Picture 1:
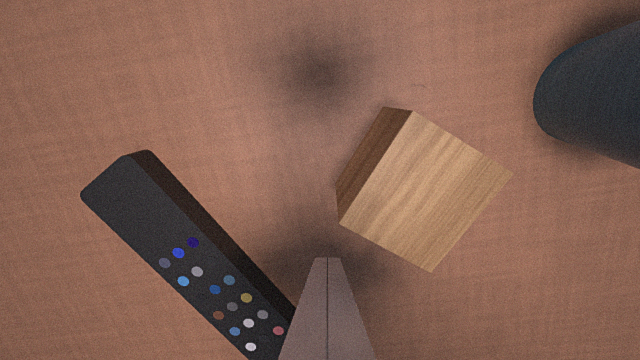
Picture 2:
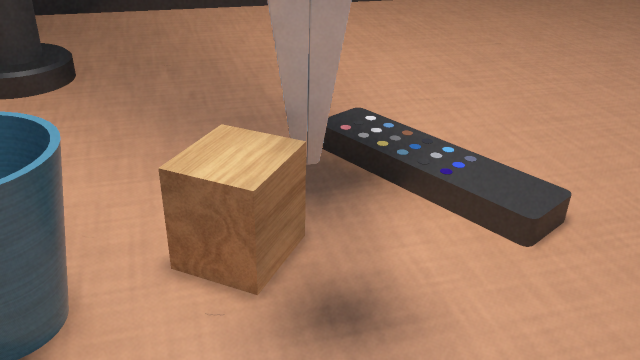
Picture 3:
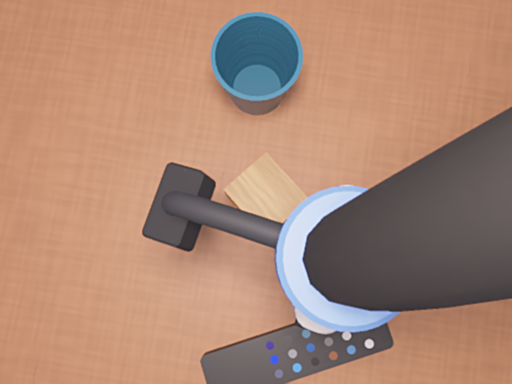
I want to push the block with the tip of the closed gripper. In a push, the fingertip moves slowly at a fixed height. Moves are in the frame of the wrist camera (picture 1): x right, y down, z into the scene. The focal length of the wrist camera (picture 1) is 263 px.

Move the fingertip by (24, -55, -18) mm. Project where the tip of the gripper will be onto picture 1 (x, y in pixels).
(377, 161)

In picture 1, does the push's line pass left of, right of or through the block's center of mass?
Left of it

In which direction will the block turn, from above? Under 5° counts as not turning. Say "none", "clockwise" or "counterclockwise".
clockwise
